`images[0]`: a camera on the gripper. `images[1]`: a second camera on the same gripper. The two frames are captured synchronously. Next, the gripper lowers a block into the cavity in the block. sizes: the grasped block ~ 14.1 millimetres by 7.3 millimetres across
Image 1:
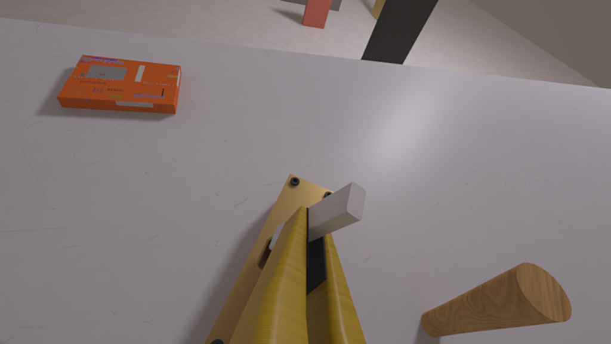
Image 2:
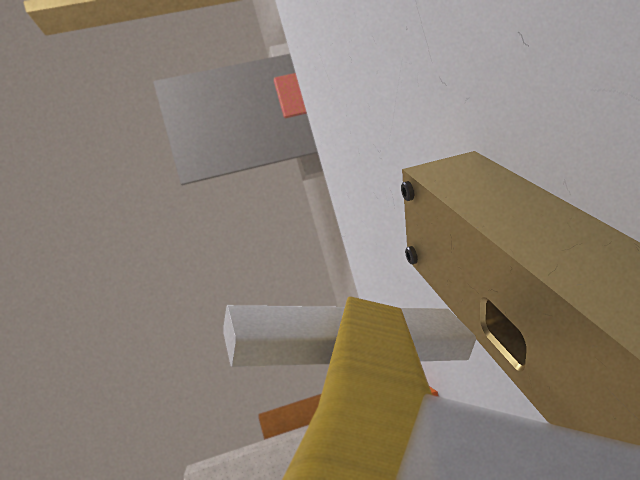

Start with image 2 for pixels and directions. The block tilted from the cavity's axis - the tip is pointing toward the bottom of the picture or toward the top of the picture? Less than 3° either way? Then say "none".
down

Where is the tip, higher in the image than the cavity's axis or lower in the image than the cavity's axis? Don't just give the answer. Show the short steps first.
Tip at (457, 333), cavity at (501, 333)
Gap along the axis ≈ 9.7 mm
Pushed straight in, it lands at (491, 322)
Its miss has a component of 13.1 px toward the top of the picture
Scale that way ≈ 4.07 px/mm
Offset = 13.1 / 4.07 = 3.2 mm
Answer: higher

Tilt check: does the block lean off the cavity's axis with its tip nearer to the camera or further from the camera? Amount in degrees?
further, 16°

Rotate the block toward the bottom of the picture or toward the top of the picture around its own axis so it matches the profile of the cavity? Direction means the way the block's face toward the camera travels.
down

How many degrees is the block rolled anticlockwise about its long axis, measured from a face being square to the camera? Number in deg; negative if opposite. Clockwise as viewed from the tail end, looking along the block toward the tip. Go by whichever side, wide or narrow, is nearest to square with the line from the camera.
-34

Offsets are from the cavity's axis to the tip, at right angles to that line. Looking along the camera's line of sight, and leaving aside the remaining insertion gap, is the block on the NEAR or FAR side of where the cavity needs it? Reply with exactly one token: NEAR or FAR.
FAR

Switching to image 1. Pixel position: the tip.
(279, 239)

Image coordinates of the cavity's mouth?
(273, 254)

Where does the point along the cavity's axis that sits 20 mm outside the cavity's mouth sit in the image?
(279, 238)

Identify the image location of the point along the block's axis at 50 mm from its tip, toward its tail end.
(341, 207)

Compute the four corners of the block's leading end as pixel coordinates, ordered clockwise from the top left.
(277, 224), (288, 231), (280, 255), (268, 248)

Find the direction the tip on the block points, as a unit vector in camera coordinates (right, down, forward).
[-0.55, 0.43, 0.71]

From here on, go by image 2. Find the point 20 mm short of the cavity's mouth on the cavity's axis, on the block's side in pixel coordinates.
(428, 356)

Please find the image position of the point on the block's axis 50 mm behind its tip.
(267, 334)

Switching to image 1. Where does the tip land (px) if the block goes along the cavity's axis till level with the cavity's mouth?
(276, 246)
